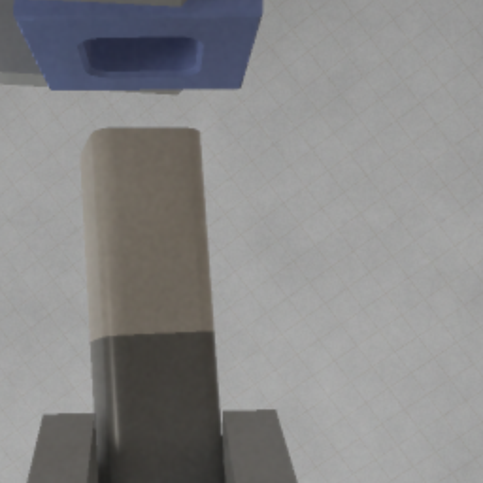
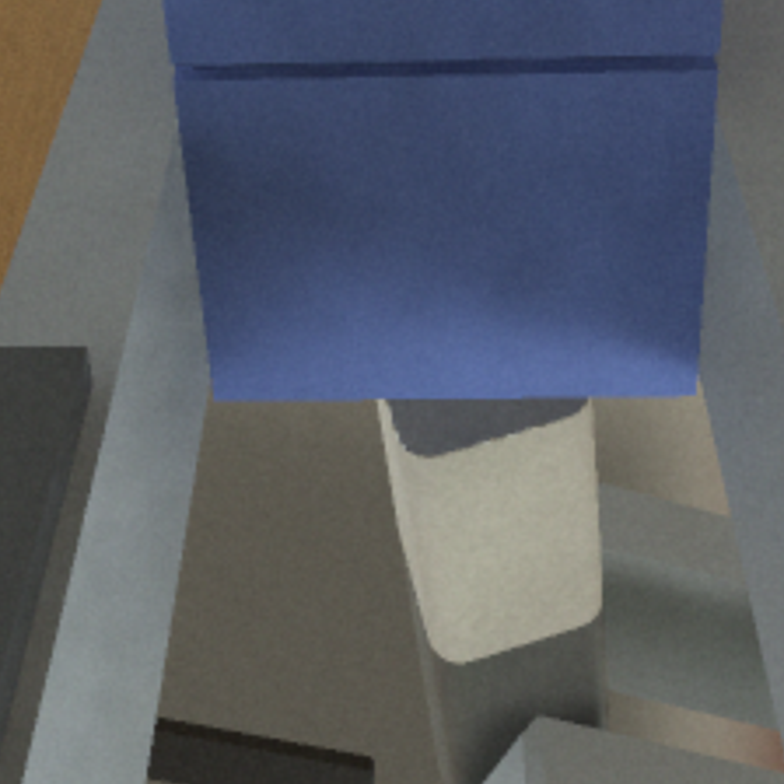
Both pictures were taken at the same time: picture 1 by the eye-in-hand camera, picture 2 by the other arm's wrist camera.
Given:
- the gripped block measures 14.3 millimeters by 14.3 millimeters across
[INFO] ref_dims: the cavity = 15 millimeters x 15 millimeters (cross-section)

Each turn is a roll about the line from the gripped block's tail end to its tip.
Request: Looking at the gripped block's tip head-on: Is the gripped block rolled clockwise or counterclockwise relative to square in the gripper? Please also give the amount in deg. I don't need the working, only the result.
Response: counterclockwise, 14 deg

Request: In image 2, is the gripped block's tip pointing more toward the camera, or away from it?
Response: toward

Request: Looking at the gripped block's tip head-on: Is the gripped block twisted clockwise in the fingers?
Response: no

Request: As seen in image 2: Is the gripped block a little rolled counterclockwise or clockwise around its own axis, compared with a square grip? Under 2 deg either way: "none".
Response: counterclockwise

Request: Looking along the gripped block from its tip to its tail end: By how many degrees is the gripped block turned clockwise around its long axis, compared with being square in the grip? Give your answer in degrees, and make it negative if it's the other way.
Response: -14
